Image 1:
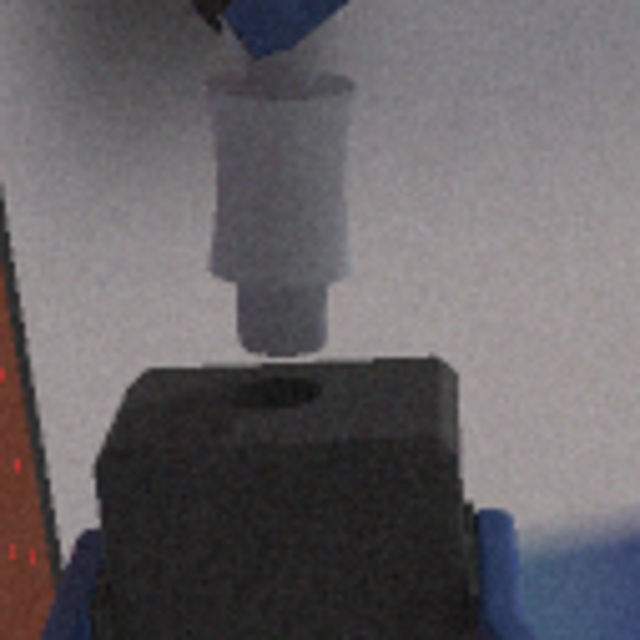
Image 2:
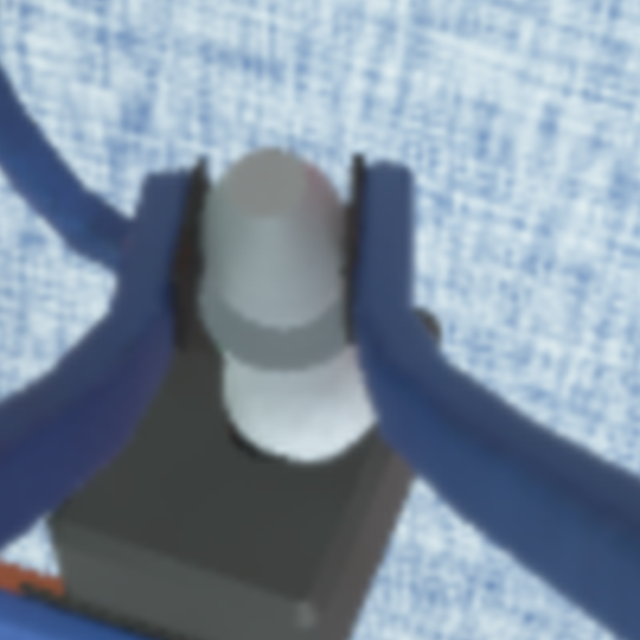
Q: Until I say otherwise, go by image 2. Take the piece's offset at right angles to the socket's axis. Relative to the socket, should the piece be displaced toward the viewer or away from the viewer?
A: Away from the viewer
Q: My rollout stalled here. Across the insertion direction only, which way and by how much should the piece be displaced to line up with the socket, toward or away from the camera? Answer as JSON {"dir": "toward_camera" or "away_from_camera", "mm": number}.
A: {"dir": "away_from_camera", "mm": 1.8}
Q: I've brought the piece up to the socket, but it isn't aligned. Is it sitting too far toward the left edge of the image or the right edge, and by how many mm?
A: The right edge, 2.4 mm
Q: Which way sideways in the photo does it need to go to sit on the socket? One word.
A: left
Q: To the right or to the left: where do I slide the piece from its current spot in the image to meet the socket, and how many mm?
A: To the left, 2.4 mm
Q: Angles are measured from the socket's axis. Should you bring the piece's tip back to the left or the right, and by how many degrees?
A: The left, 3.3°
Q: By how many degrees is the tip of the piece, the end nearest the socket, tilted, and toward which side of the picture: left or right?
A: 3.3° to the right
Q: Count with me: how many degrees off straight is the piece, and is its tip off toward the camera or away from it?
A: 2.9 degrees, away from the camera.
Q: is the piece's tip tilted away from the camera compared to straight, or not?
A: yes
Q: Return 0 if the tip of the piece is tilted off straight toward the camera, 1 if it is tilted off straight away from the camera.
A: 1
